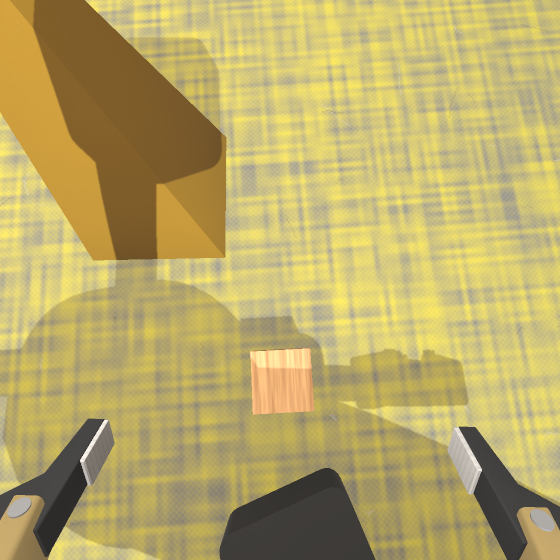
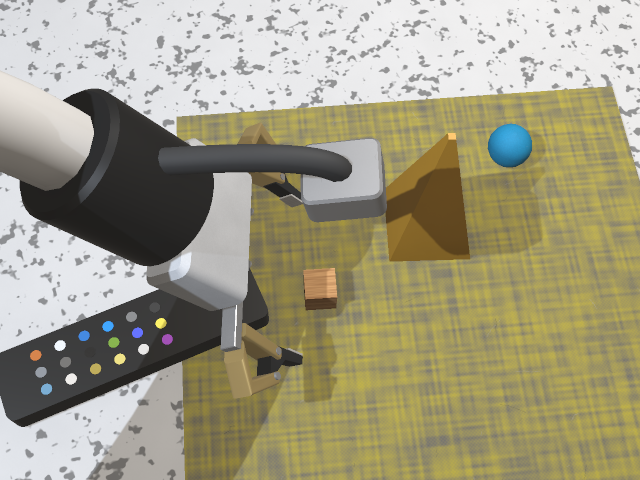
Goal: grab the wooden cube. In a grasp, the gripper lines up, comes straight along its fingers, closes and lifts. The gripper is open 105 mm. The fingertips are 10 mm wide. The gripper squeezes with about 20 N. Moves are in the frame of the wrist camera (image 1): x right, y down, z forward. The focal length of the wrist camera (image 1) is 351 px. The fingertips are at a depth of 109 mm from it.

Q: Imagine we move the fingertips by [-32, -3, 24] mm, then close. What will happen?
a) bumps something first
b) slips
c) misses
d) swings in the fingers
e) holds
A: b

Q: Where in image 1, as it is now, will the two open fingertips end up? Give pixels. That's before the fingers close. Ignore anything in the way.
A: [59, 394] and [335, 400]

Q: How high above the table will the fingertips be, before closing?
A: 8 mm

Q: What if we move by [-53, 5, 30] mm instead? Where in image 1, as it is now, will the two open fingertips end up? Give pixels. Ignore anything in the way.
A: [15, 409] and [279, 415]

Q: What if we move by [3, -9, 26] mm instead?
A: [153, 379] and [425, 384]

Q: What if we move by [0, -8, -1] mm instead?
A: [110, 405] and [451, 412]

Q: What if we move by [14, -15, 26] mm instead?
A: [180, 364] and [454, 369]

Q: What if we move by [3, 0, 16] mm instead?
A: [143, 411] and [437, 418]

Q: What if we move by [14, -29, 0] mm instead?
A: [158, 337] and [496, 344]
